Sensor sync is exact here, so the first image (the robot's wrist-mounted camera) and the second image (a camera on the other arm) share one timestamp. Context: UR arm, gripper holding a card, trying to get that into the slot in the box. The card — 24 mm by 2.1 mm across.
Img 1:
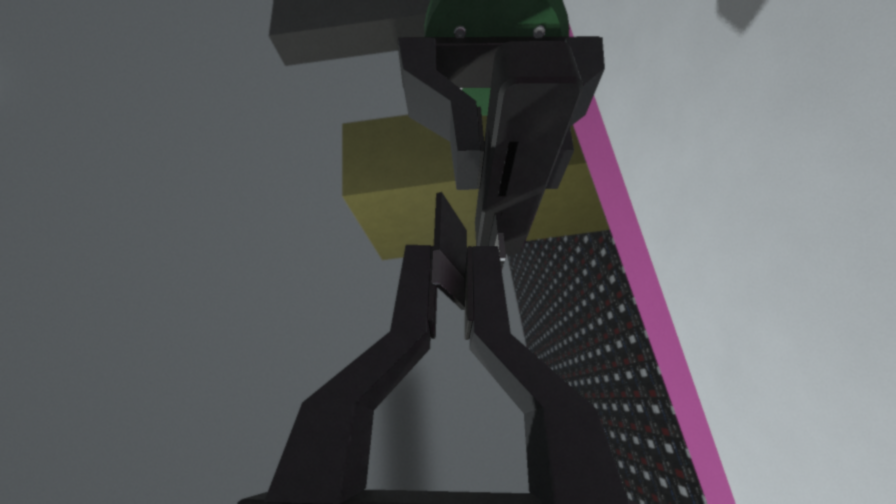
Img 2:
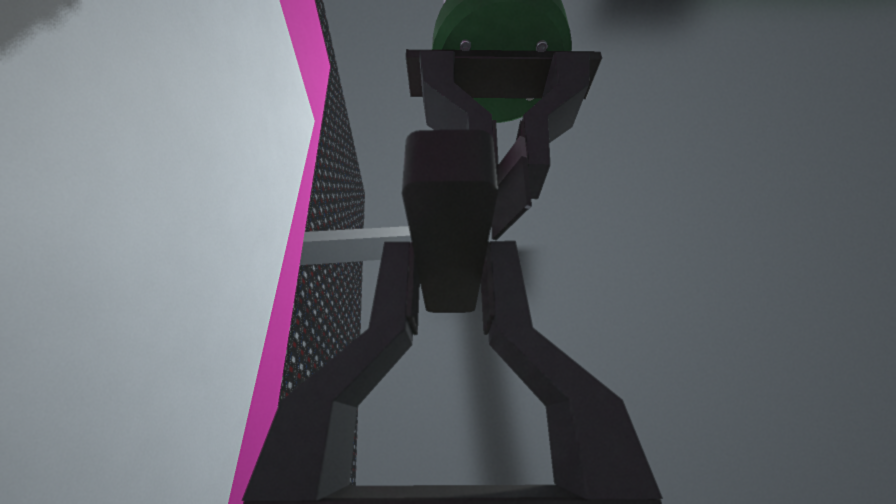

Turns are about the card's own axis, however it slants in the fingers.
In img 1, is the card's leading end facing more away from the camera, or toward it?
Away

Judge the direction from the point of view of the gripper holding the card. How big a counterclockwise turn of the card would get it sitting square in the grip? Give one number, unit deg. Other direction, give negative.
-22

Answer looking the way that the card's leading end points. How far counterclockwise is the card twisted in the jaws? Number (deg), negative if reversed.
22
